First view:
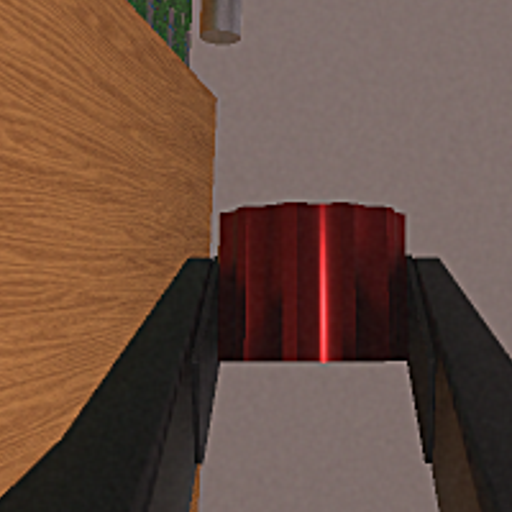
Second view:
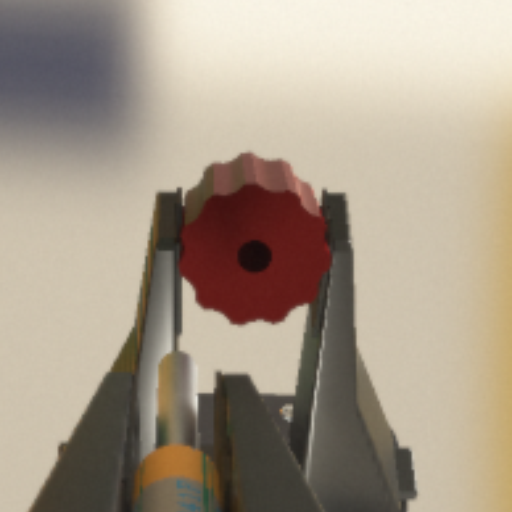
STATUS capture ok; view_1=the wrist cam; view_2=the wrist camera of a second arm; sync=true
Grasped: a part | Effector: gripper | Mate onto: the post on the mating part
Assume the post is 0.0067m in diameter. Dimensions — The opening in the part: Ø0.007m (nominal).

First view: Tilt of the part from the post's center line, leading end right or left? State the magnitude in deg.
left, 1°

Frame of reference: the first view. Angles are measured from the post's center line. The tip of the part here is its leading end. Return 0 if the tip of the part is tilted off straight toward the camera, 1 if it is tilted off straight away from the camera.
0

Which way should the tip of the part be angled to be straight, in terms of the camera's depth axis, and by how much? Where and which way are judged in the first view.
Away from the camera, 2°

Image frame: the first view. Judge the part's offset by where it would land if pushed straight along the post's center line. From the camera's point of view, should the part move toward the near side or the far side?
Toward the near side.

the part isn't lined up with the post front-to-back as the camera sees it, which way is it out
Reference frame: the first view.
back, away from the camera

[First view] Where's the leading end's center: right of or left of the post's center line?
right

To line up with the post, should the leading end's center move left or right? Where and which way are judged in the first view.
left
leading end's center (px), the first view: (312, 216)
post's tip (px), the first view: (219, 37)
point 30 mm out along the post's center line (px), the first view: (211, 222)
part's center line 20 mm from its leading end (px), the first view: (312, 340)
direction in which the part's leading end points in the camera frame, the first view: [-0.01, -0.97, 0.24]
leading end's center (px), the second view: (254, 256)
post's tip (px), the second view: (177, 368)
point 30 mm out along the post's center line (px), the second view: (177, 307)
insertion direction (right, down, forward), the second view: [0.00, 0.29, -0.96]
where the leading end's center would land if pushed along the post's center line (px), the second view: (264, 303)
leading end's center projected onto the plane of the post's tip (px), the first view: (314, 64)

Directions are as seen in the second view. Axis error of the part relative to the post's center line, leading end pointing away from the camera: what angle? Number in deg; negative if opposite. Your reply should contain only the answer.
2

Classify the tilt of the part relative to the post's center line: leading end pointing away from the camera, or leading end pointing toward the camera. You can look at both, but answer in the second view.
away

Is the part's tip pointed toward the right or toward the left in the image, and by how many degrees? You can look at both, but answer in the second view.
Toward the left, 2°

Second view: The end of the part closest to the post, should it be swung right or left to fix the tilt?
It should be swung right.
